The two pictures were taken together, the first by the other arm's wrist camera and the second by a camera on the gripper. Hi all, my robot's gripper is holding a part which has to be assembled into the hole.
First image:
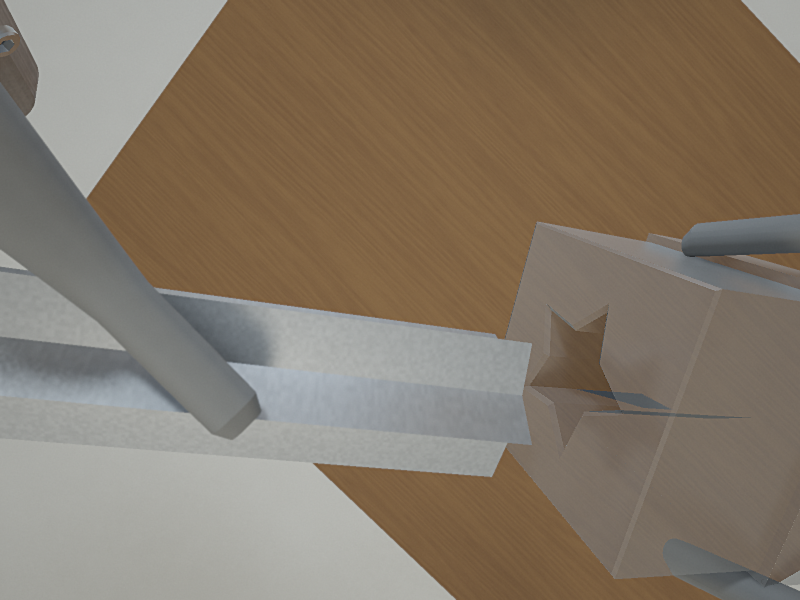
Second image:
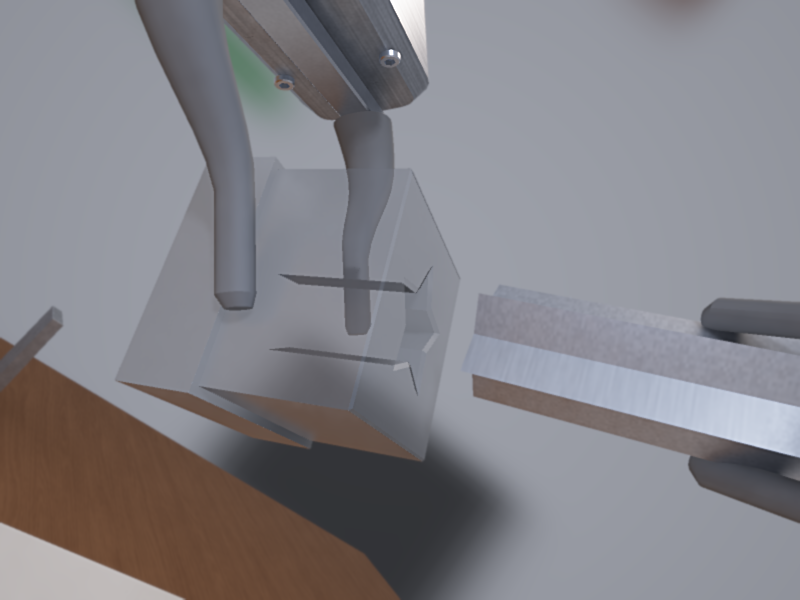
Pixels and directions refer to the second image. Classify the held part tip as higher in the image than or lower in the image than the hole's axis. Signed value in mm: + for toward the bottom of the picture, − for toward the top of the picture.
0.5
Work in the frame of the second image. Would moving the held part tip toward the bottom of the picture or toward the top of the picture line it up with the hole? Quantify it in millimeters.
up, 0.5 mm
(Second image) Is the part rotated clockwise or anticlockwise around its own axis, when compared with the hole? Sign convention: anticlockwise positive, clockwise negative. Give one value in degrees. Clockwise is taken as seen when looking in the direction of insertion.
-3
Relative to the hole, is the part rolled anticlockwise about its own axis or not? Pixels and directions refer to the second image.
no
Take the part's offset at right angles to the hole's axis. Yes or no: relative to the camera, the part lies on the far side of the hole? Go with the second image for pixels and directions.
Yes
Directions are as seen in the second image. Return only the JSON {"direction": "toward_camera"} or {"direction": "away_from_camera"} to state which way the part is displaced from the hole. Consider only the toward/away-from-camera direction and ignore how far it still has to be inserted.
{"direction": "away_from_camera"}
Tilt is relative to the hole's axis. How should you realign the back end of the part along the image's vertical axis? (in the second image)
Tilt it up
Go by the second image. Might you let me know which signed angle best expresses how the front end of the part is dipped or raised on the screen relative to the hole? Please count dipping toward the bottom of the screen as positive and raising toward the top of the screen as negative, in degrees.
-7°
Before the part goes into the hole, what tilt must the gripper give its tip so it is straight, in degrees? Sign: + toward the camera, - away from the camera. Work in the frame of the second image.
+2°
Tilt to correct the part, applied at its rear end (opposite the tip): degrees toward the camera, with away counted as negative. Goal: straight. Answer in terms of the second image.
-2°
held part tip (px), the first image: [503, 400]
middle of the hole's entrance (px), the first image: [567, 372]
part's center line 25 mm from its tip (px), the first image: [325, 380]
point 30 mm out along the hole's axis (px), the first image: [371, 356]
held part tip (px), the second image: [482, 337]
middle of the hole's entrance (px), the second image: [419, 328]
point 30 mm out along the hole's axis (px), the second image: [603, 347]
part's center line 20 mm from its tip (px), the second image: [601, 365]
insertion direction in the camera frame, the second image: [-0.93, -0.08, 0.36]
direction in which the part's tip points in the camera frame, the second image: [-0.90, -0.19, 0.39]
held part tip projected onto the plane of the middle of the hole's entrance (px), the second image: [427, 332]
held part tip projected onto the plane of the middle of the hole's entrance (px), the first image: [563, 404]
